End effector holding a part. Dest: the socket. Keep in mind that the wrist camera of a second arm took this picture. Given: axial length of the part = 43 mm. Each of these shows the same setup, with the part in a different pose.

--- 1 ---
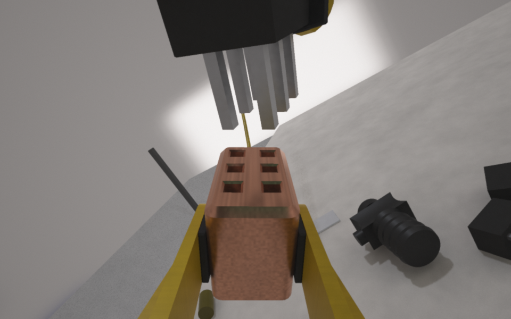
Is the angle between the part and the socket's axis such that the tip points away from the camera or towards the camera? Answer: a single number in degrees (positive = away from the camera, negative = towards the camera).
4.6

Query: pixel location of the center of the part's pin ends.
[264, 110]

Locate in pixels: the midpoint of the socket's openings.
[252, 167]

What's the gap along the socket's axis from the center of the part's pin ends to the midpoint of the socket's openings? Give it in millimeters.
19.9 mm

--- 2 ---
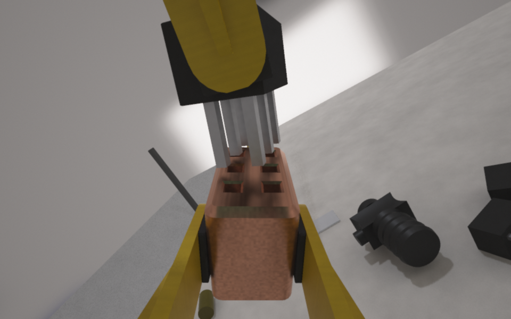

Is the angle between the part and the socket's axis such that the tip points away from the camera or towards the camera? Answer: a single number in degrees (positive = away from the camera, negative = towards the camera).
-8.2

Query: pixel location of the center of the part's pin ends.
[252, 153]

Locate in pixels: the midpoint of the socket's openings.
[252, 167]

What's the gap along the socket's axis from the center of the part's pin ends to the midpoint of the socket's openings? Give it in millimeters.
2.9 mm

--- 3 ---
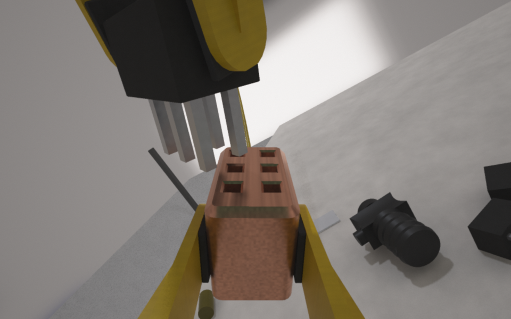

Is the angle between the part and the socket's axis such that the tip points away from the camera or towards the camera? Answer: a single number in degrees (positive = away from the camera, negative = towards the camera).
-2.3

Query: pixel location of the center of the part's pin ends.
[203, 152]

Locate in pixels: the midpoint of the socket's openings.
[252, 167]

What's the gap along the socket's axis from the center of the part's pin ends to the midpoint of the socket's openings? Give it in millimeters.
5.3 mm

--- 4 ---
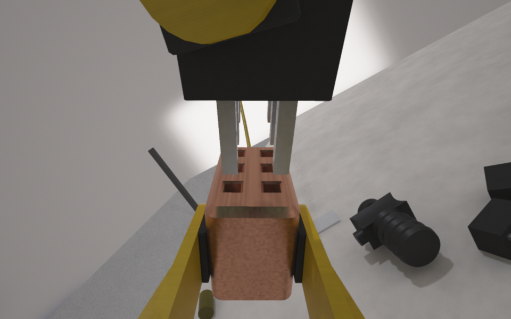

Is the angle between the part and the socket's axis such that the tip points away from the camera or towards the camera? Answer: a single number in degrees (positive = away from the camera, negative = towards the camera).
12.6

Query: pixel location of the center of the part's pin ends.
[254, 141]

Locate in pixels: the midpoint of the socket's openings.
[252, 167]

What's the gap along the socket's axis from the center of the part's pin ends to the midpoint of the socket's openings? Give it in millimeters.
14.3 mm

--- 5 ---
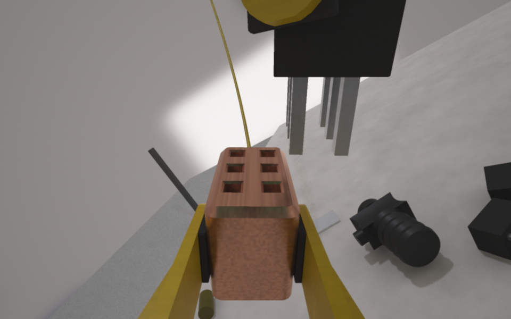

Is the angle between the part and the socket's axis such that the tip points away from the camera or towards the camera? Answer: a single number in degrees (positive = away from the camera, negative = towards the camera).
0.0

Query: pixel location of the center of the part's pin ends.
[311, 137]

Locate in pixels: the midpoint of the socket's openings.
[252, 167]

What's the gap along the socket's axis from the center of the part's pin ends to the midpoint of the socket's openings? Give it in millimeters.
11.8 mm

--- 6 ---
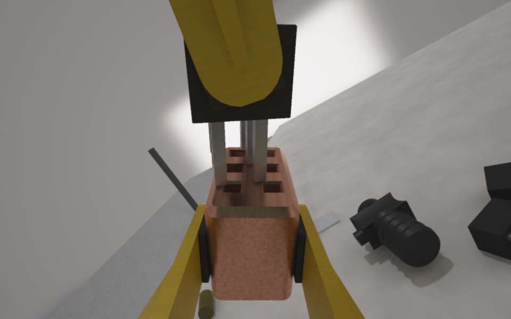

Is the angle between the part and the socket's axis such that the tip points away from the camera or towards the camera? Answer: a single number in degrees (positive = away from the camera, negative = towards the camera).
0.0

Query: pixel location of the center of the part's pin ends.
[234, 163]

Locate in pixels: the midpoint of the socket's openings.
[252, 167]

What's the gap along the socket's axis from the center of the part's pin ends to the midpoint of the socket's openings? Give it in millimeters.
0.6 mm

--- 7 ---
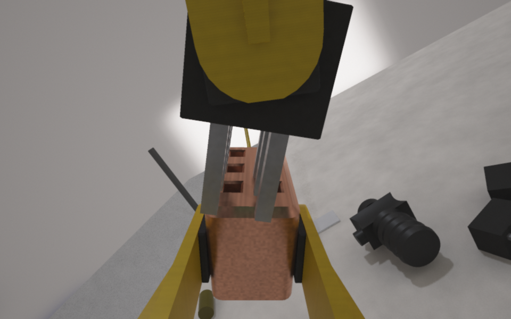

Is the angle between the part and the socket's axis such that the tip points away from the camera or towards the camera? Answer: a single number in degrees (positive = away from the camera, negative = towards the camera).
-7.1

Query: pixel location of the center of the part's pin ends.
[238, 190]

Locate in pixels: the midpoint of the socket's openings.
[252, 167]

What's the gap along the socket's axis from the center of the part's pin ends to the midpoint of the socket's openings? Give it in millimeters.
3.1 mm
